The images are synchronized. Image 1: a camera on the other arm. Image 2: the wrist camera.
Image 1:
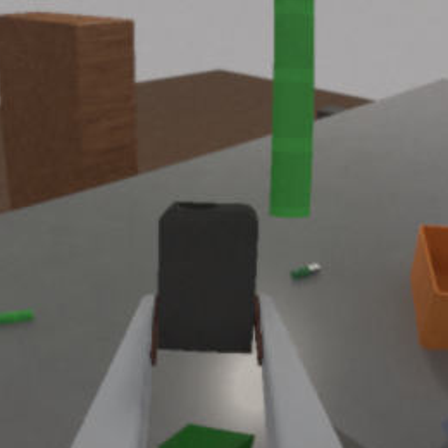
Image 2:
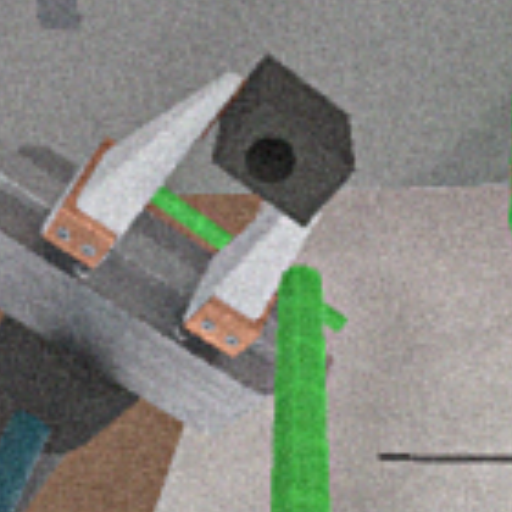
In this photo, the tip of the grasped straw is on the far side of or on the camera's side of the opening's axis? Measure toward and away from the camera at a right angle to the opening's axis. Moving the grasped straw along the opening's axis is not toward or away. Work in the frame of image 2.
far side

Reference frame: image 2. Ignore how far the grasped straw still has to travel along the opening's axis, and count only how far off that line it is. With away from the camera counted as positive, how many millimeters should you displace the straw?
-28.2 mm

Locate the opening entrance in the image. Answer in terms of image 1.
[197, 205]

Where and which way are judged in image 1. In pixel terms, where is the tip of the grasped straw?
[289, 214]

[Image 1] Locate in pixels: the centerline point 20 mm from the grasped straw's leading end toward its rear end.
[292, 129]

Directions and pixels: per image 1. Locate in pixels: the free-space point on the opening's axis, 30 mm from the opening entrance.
[201, 94]

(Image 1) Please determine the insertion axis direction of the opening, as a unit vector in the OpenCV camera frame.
[-0.03, 1.00, -0.05]

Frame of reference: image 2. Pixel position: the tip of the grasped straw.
[300, 283]

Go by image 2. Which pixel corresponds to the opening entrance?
[270, 160]

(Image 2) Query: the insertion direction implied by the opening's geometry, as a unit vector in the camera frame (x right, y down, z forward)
[0.01, -0.42, 0.91]

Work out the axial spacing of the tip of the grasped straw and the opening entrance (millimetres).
1.4

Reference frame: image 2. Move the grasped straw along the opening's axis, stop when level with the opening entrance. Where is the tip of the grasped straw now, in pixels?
[300, 280]

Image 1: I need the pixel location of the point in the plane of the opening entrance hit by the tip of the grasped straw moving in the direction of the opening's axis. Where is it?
[289, 220]
